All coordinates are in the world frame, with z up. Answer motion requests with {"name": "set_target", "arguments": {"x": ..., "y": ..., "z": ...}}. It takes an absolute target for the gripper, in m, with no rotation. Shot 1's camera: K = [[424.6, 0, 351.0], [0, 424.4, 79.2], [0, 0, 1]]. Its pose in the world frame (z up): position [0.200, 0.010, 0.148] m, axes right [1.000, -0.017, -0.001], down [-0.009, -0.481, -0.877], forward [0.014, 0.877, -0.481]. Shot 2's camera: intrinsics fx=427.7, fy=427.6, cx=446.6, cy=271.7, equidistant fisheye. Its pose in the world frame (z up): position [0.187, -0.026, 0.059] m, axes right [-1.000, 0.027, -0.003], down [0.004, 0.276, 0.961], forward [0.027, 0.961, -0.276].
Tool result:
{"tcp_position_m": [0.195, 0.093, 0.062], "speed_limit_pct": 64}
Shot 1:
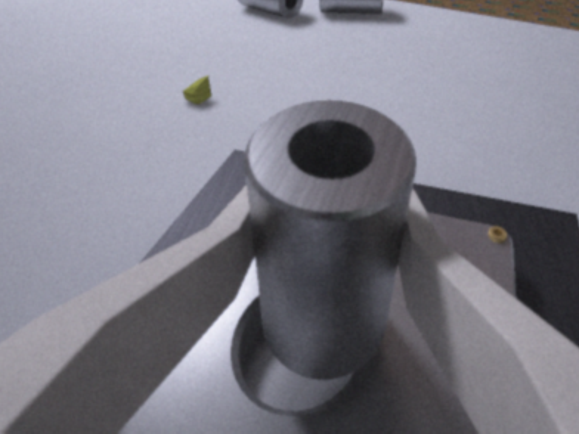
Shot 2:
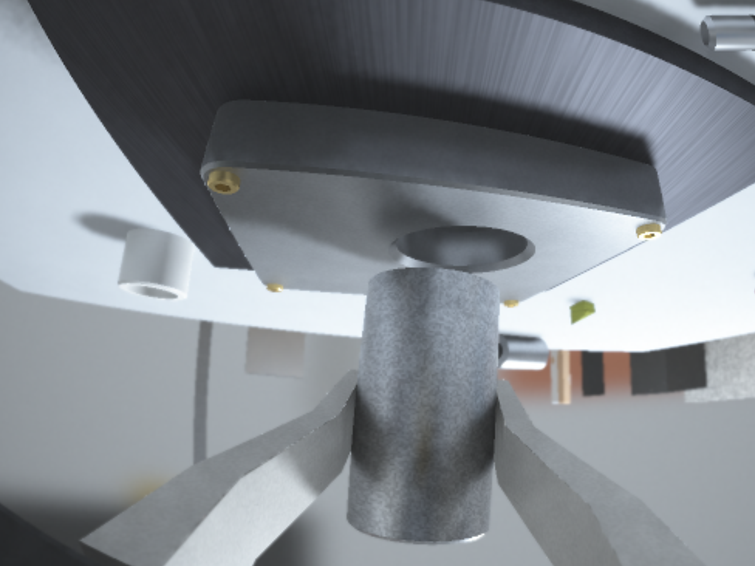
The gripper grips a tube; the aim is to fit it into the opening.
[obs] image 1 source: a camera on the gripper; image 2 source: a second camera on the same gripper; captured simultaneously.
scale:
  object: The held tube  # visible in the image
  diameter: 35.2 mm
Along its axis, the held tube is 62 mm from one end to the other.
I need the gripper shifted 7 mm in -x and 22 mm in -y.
{"name": "set_target", "arguments": {"x": 0.188, "y": 0.071, "z": 0.062}}
